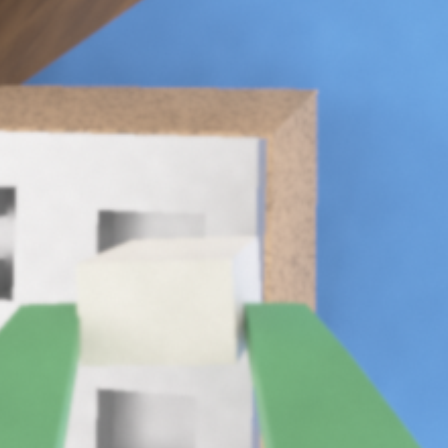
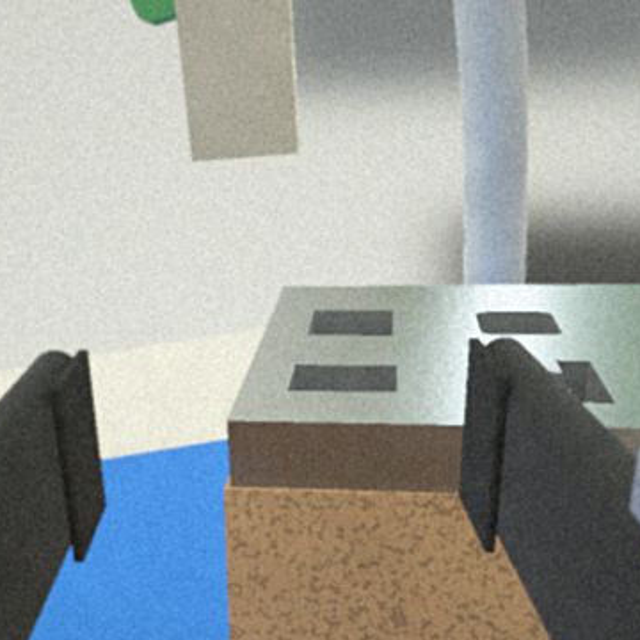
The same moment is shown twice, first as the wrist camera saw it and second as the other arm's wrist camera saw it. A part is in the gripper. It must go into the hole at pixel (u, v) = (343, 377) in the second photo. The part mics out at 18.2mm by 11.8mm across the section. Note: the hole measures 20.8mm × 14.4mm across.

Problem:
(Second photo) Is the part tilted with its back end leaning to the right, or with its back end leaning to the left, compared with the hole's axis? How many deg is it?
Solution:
2.2° left

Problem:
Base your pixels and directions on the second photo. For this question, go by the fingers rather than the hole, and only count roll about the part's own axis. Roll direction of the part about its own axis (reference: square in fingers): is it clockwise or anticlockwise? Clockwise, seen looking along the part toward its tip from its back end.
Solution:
anticlockwise

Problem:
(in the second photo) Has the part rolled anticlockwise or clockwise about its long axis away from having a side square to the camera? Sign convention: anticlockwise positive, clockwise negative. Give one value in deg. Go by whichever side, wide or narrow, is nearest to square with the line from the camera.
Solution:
-5.1

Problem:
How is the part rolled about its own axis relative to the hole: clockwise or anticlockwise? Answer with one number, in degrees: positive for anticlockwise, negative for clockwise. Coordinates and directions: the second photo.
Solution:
+4.2

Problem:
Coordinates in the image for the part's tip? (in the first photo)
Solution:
(196, 279)

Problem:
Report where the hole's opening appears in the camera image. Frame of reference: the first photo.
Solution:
(150, 250)

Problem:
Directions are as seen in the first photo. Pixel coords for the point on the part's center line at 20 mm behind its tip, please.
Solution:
(172, 299)

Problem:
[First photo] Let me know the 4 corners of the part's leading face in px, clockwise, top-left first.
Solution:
(132, 240), (257, 236), (262, 319), (136, 321)

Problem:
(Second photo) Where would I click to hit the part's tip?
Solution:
(247, 153)

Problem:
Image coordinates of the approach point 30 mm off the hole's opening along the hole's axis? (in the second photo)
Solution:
(344, 223)

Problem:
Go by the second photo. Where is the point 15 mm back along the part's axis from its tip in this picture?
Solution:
(239, 60)

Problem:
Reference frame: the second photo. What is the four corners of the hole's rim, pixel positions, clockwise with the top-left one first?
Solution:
(295, 364), (396, 365), (397, 392), (287, 390)

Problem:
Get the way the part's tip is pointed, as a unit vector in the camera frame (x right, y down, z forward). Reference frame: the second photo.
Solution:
[0.08, 0.90, 0.44]

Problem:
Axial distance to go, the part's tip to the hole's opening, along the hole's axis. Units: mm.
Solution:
42.4 mm

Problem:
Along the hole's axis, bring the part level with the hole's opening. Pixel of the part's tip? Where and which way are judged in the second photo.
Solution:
(258, 377)

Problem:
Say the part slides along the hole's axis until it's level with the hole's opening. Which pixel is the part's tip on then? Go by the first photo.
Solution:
(240, 251)
